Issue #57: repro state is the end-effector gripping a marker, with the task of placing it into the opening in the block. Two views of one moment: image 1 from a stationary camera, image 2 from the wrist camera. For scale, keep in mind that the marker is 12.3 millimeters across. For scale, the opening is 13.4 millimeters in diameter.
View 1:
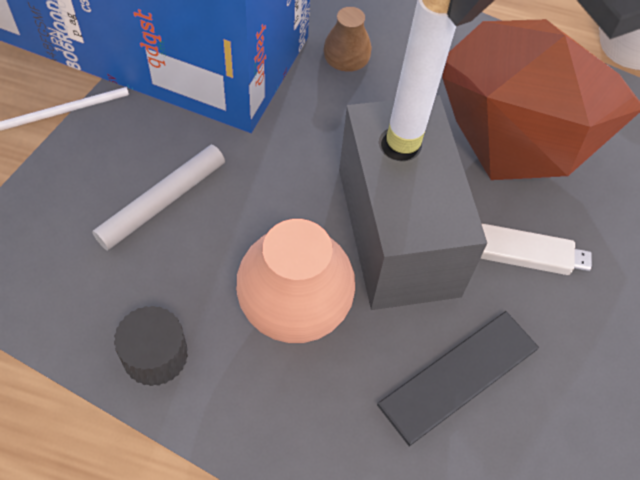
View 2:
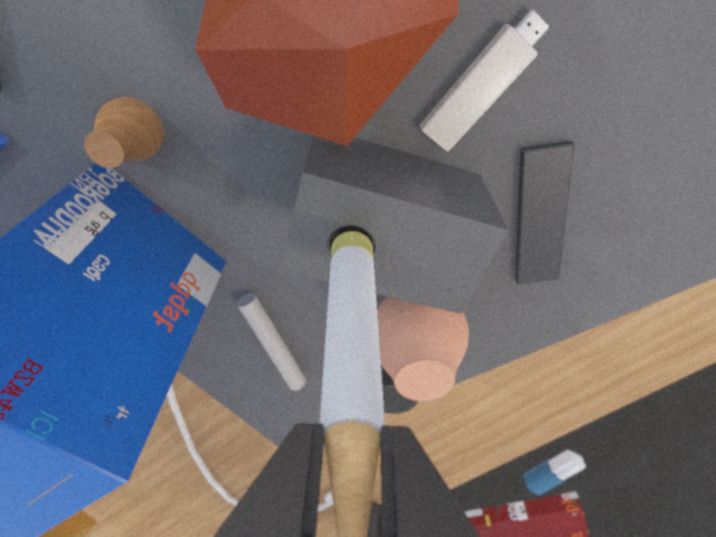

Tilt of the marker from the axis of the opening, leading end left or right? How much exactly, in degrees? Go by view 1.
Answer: Left, 1 degree

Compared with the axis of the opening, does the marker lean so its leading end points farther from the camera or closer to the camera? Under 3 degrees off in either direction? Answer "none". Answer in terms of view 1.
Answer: none

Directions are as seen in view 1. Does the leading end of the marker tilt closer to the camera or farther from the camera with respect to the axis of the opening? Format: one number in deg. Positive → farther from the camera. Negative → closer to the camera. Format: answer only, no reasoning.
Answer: +1

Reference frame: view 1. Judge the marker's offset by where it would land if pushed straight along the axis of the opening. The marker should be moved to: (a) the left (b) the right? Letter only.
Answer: a

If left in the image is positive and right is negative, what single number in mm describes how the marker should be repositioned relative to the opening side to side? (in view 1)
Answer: +1 mm

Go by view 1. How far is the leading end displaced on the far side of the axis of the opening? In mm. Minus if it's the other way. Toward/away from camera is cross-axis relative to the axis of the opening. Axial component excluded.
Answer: 0
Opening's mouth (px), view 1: (400, 143)
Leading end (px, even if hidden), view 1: (403, 140)
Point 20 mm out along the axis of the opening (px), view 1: (408, 106)
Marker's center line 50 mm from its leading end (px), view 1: (430, 39)
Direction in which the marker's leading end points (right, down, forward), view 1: [-0.06, 0.48, 0.88]
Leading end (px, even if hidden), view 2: (352, 247)
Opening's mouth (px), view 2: (351, 246)
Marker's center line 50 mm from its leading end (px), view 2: (352, 374)
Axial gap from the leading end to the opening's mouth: 2 mm
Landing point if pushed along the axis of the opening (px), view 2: (352, 243)
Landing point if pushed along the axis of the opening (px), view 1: (403, 143)

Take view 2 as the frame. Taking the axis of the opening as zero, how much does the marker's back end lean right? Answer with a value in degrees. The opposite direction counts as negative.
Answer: +1
